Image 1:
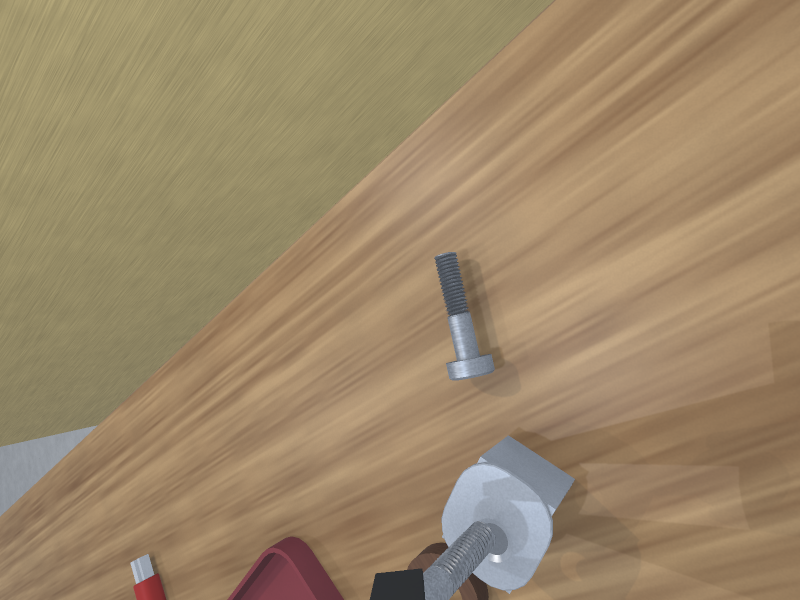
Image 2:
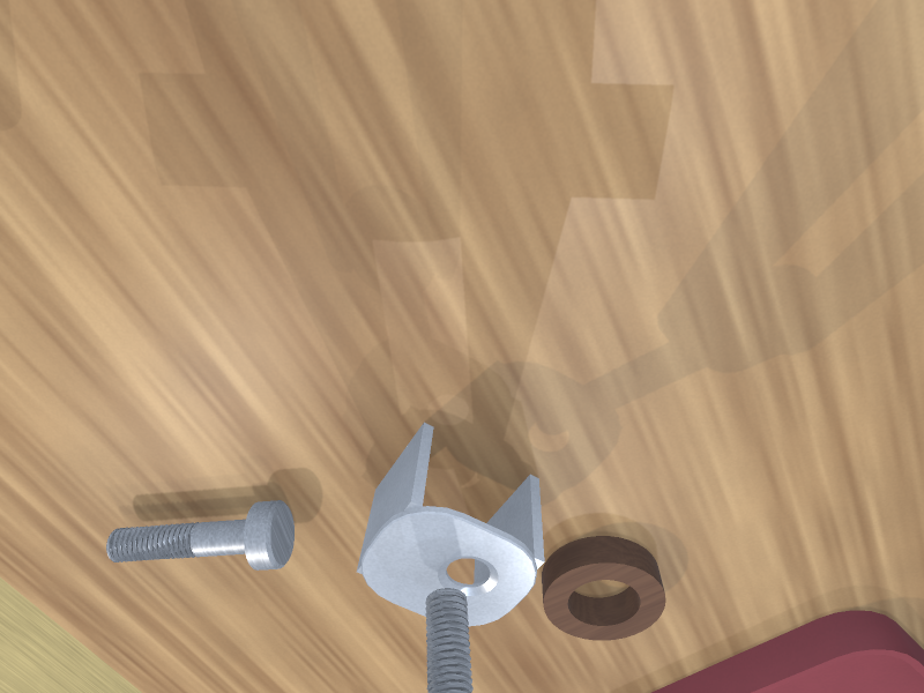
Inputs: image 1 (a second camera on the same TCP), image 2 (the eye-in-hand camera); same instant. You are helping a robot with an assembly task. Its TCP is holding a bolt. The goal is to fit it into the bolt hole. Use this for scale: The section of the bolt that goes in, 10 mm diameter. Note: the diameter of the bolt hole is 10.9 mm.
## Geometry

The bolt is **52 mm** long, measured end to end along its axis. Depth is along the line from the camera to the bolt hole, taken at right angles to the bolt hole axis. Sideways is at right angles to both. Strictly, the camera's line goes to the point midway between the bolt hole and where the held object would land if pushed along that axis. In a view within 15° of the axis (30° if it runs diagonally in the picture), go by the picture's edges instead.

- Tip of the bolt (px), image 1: (483, 534)
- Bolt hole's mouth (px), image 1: (492, 540)
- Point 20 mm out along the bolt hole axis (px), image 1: (468, 569)
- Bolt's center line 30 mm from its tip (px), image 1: (432, 589)
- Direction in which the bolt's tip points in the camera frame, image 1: [0.62, -0.12, 0.78]
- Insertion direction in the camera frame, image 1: [0.53, 0.00, 0.85]
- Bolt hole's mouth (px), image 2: (467, 576)
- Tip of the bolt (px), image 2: (446, 598)
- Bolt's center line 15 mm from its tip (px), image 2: (448, 661)
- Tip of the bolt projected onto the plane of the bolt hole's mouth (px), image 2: (448, 575)
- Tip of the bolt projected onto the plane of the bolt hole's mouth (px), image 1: (491, 526)
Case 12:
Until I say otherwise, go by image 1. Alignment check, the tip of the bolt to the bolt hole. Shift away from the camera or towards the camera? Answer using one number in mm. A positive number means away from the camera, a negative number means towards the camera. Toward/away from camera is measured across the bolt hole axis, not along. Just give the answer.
+3.7
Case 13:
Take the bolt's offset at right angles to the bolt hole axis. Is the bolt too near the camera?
Yes
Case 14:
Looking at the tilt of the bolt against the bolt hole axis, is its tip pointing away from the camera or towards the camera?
Towards
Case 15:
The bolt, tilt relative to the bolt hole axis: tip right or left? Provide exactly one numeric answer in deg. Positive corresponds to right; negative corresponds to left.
+1
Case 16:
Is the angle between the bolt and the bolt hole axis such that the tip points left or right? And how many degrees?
Right, 1 degree
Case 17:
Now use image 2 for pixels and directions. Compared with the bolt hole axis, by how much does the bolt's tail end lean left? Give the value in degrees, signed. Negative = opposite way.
-7
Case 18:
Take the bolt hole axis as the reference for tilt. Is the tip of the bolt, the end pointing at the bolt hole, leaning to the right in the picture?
No
